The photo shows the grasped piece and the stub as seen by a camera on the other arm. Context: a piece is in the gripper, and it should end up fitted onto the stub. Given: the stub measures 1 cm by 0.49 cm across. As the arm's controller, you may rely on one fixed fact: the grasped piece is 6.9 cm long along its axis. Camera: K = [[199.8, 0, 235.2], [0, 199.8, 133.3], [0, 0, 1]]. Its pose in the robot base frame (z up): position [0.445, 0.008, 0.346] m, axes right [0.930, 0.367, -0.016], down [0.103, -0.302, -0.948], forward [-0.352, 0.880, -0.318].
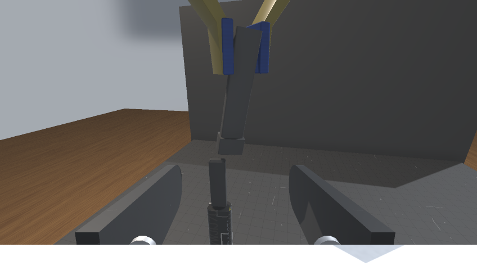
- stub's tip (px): (217, 159)
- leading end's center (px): (228, 150)
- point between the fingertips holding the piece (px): (240, 73)
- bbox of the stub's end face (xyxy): [209, 157, 224, 160]
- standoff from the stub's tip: 0.0025 m
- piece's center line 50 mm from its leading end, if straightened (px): (226, 67)
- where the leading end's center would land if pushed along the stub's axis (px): (228, 154)
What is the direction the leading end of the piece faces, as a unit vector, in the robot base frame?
[-0.18, 0.00, -0.98]
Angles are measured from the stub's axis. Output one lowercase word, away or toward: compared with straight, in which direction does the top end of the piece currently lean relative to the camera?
toward
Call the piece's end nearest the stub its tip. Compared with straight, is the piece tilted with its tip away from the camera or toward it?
It's tilted with its tip away from the camera.
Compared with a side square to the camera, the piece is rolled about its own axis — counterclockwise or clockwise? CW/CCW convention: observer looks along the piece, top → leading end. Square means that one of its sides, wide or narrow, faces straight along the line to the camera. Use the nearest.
counterclockwise
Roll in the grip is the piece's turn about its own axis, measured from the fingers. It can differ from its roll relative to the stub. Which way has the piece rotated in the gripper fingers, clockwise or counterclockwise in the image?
Clockwise
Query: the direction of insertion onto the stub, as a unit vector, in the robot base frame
[0.00, 0.00, -1.00]
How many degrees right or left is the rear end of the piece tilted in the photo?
9.5° right.
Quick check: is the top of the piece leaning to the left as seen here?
No.
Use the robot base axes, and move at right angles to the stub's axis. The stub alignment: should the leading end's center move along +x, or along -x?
-x
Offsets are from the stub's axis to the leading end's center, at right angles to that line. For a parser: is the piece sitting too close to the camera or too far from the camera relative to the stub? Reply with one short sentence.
It is too far from the camera.
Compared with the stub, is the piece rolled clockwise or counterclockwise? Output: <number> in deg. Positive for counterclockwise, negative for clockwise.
20.6
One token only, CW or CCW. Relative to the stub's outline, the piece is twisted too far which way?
CCW
